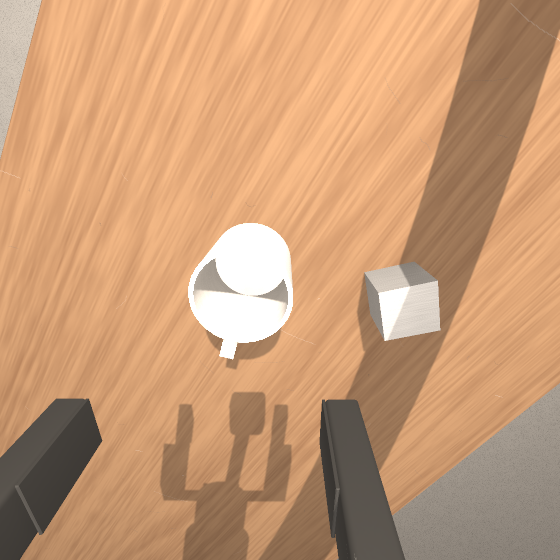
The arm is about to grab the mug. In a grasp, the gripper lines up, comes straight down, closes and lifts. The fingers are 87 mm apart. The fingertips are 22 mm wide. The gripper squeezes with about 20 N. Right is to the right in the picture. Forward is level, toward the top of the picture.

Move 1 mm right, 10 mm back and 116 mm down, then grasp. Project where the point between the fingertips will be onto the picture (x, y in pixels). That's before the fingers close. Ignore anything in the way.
(246, 306)

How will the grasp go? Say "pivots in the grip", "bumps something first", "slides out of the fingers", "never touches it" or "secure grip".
secure grip

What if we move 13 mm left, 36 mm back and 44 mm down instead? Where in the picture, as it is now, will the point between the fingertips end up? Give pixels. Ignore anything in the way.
(208, 404)

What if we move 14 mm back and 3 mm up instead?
(209, 453)

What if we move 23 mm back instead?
(212, 462)

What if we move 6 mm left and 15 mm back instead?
(196, 447)

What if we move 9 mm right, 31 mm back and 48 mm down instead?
(247, 392)

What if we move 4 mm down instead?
(210, 411)

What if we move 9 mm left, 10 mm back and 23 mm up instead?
(168, 500)

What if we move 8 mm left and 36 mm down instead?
(208, 361)
